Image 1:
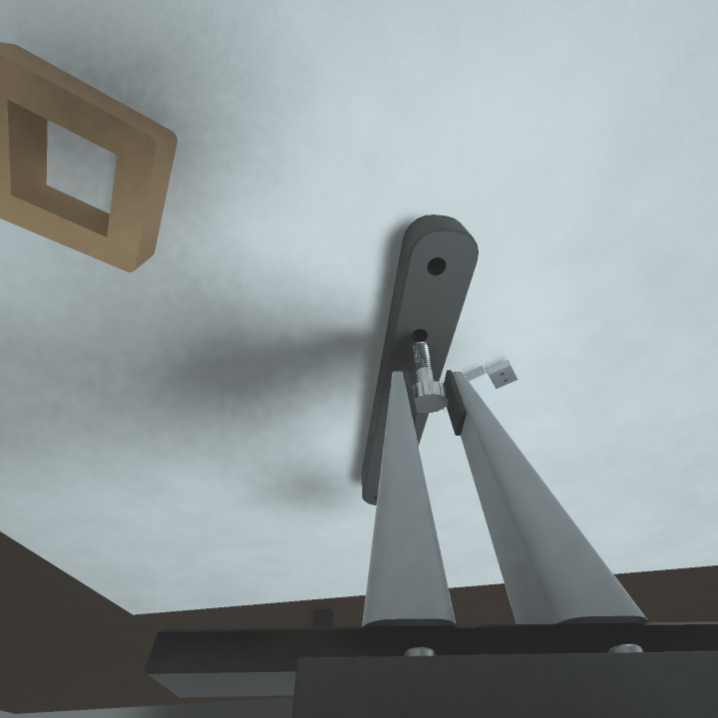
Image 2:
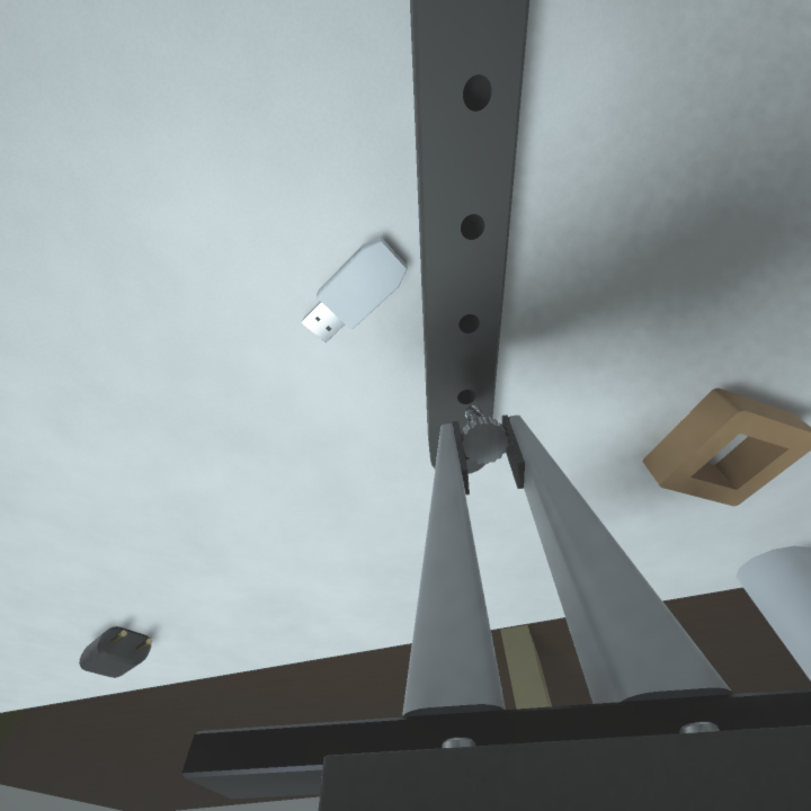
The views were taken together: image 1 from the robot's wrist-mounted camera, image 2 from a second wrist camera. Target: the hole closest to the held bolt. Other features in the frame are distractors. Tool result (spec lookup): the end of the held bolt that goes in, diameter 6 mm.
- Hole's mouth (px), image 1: (419, 336)
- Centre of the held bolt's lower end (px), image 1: (420, 346)
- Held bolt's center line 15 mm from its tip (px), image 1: (424, 377)
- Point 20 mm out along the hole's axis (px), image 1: (427, 364)
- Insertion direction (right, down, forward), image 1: [-0.02, -0.60, 0.80]
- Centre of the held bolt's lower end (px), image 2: (473, 412)
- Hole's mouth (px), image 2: (466, 397)
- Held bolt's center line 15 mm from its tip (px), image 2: (479, 428)
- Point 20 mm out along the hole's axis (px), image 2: (474, 430)
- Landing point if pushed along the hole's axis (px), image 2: (469, 398)
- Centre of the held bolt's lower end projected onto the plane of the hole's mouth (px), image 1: (417, 334)
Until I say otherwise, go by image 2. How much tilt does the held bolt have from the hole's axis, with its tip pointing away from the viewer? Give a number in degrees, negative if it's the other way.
16
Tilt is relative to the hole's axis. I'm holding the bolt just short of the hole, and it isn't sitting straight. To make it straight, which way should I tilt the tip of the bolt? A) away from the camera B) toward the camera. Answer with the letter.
B
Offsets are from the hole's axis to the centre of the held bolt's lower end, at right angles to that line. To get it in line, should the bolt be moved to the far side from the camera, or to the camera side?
To the camera side, 1.0 mm.
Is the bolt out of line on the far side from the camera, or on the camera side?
On the far side from the camera, 1.0 mm.
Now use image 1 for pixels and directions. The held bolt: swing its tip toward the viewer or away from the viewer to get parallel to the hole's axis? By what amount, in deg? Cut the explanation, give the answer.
15° away
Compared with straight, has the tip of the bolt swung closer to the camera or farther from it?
closer
